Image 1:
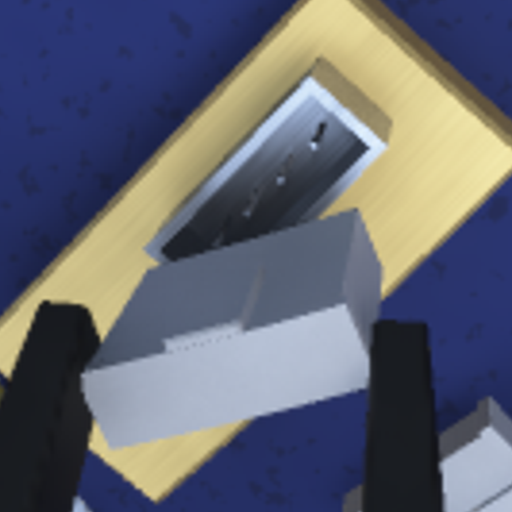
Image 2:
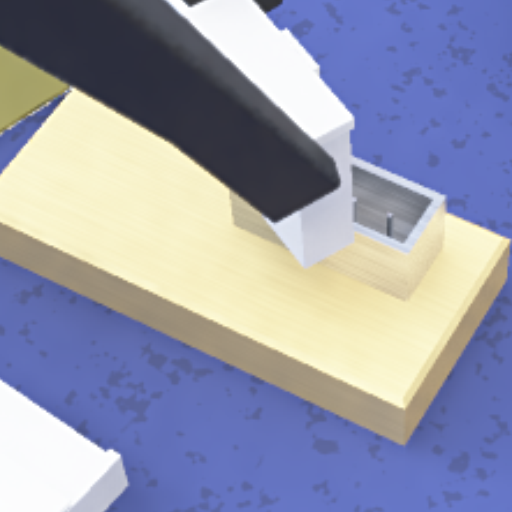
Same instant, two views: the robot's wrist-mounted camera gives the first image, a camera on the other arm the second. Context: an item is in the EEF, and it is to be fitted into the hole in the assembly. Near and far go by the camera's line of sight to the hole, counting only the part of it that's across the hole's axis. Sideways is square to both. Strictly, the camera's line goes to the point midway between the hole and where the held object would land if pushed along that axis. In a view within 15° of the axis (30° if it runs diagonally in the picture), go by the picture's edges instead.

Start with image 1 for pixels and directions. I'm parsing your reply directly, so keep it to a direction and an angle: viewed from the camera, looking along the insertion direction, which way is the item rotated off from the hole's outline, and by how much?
clockwise 27°
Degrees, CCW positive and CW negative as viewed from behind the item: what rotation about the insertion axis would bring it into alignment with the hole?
27°
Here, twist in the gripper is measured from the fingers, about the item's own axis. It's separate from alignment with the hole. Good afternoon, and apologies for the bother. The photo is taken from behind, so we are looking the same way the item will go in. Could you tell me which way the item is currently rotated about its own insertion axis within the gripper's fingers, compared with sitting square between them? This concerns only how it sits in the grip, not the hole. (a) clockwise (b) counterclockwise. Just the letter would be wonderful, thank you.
b
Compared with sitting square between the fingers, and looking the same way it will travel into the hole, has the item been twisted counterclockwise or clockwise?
counterclockwise
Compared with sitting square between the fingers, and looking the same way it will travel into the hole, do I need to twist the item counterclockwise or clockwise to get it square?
clockwise
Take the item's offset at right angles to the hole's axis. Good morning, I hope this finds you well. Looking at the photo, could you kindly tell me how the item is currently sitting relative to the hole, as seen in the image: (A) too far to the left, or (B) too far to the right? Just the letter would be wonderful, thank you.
B
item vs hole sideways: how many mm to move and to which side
3.6 mm, left
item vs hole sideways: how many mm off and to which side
3.6 mm, right
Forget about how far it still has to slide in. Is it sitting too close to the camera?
No
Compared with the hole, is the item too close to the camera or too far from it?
Too far
